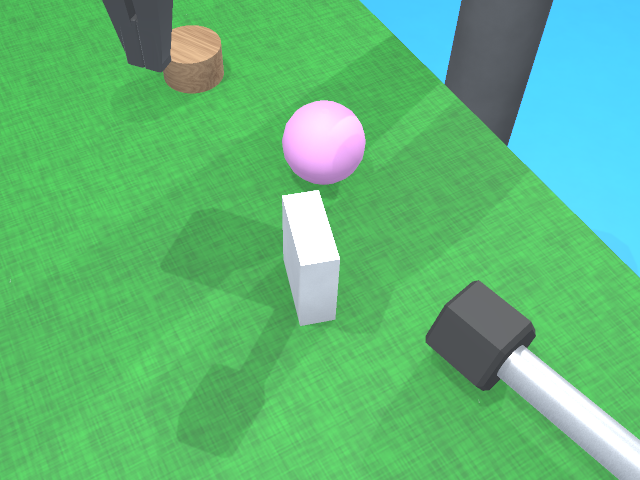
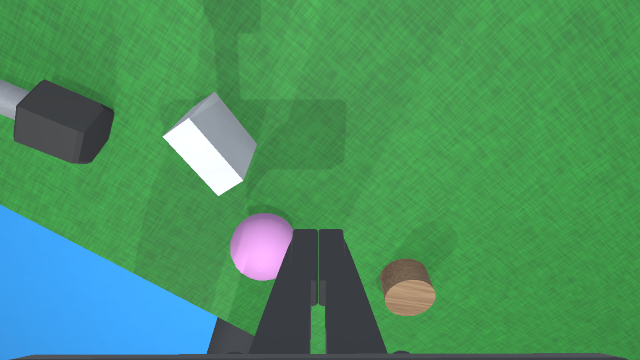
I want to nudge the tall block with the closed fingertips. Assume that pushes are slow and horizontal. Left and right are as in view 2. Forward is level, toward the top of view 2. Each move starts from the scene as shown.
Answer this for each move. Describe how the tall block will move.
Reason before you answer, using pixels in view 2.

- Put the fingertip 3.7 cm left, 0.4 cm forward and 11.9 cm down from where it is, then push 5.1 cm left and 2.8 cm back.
Center of mass: [216, 140]
Path: [263, 124] to [195, 162]
The push is 6.1 cm up, and the edge of the base is 1.2 cm past the center of mass.
Tipping takes table friction over about 0.2, and most tables have more.
Answer: It starts to tip over.

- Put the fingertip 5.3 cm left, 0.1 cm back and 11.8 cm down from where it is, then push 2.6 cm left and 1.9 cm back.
Center of mass: [216, 140]
Path: [240, 131] to [206, 156]
The push is 6.2 cm up, and the edge of the base is 1.2 cm past the center of mass.
Tipping takes table friction over about 0.2, and most tables have more.
Answer: It starts to tip over.

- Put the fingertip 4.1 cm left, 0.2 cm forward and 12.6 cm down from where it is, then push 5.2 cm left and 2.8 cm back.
Center of mass: [216, 140]
Path: [259, 123] to [190, 160]
The push is 5.4 cm up, and the edge of the base is 1.2 cm past the center of mass.
Tipping takes table friction over about 0.2, and most tables have more.
Answer: It starts to tip over.
